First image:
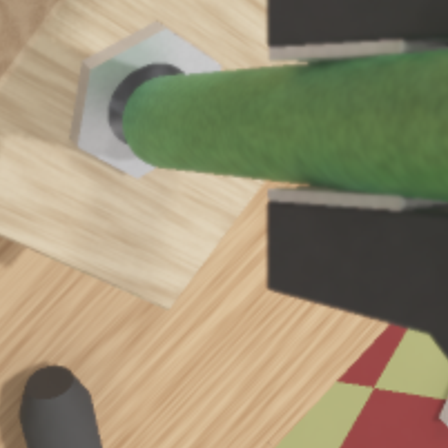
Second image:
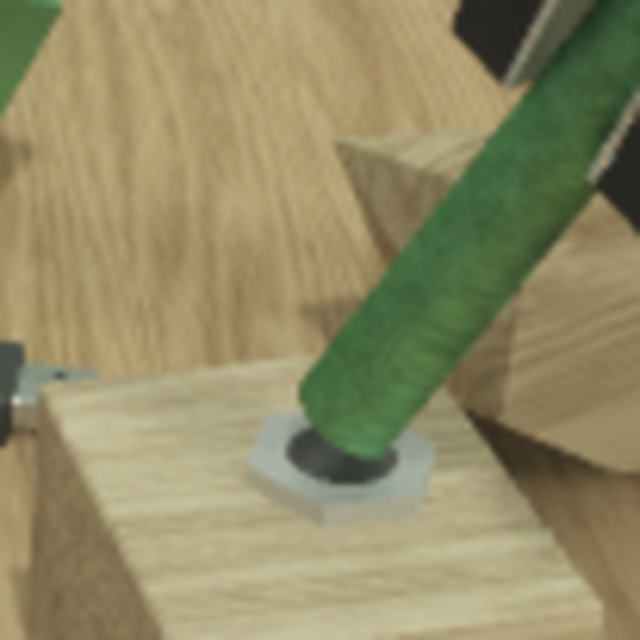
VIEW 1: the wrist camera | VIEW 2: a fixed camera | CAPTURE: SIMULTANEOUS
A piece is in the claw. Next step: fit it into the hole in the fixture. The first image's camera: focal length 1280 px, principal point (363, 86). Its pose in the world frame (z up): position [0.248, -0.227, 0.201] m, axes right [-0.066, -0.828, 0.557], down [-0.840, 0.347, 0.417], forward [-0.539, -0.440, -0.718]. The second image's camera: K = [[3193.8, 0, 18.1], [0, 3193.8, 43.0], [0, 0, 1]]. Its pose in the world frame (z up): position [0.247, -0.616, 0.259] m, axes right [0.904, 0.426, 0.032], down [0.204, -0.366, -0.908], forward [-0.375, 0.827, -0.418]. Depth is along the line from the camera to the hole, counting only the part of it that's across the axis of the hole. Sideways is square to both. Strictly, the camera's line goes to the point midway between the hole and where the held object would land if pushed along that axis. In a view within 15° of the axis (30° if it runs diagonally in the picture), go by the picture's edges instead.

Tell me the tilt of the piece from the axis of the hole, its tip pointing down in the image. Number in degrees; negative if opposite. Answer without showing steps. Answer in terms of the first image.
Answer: 12

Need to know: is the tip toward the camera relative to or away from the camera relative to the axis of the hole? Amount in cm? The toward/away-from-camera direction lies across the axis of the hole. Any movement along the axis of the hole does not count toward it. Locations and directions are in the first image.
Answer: 0.00 cm

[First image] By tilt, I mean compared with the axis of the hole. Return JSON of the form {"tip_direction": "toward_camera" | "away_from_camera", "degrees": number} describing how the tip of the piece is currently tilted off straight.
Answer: {"tip_direction": "away_from_camera", "degrees": 25}
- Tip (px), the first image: (168, 122)
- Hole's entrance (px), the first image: (151, 105)
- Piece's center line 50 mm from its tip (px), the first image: (305, 123)
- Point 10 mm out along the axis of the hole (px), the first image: (181, 134)
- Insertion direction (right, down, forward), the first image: [-0.56, -0.42, 0.72]
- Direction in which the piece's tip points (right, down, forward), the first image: [-0.45, 0.02, 0.89]
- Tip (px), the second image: (345, 413)
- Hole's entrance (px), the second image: (341, 454)
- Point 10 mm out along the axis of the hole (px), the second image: (347, 385)
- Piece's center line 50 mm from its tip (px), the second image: (566, 135)
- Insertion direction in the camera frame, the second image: [-0.03, 0.91, 0.42]
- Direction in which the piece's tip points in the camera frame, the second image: [-0.46, 0.71, 0.53]
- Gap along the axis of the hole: 0.59 cm
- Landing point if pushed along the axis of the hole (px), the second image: (342, 454)
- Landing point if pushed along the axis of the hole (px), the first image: (150, 105)

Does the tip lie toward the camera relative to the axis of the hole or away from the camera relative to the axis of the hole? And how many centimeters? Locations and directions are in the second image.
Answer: 0.00 cm
